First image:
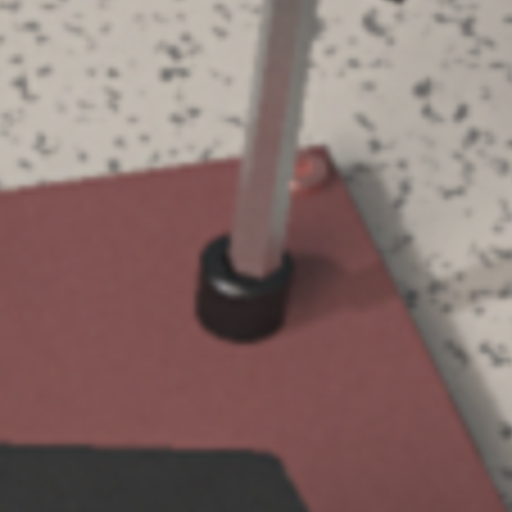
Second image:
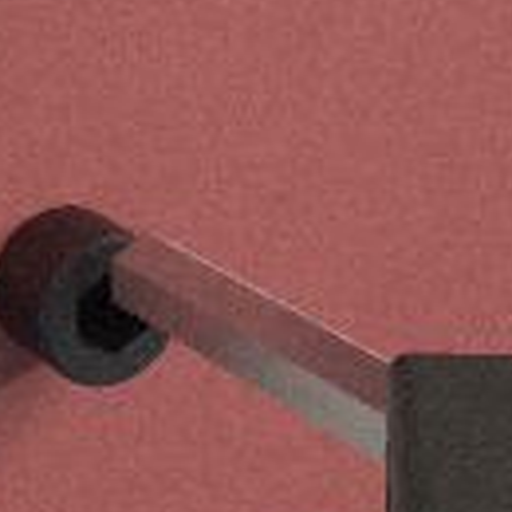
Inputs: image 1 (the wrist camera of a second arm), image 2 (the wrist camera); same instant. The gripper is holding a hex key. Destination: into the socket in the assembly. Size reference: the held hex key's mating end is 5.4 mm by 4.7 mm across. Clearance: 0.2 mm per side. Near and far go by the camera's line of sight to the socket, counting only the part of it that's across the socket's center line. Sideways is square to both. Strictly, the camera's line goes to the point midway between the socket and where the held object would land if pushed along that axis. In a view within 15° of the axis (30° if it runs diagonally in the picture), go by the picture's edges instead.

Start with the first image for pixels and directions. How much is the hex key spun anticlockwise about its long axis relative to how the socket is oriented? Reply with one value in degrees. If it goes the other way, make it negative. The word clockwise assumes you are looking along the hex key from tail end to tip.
-1
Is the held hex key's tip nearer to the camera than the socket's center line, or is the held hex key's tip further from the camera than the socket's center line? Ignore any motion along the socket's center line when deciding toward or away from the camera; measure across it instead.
nearer
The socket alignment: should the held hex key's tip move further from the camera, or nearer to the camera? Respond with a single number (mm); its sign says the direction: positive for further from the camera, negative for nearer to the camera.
3
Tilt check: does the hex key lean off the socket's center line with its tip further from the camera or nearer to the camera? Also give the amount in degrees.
0°
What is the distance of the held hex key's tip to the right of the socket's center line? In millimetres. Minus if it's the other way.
1
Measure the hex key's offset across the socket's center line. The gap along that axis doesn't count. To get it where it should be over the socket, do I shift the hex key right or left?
left
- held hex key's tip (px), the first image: (254,262)
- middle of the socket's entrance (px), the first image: (247,260)
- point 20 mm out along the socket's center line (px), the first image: (265,116)
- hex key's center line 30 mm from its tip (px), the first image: (285,39)
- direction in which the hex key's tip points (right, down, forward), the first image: [-0.02, 0.73, 0.69]
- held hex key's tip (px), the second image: (144,272)
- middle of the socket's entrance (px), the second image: (113,313)
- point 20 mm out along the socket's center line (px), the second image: (276,415)
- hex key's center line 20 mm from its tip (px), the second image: (314,369)
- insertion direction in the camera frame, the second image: [-0.55, -0.21, 0.81]
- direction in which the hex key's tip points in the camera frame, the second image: [-0.55, -0.20, 0.81]
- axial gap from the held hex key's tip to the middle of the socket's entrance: 3 mm
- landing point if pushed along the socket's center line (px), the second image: (121,258)
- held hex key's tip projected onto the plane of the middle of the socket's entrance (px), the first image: (251,283)
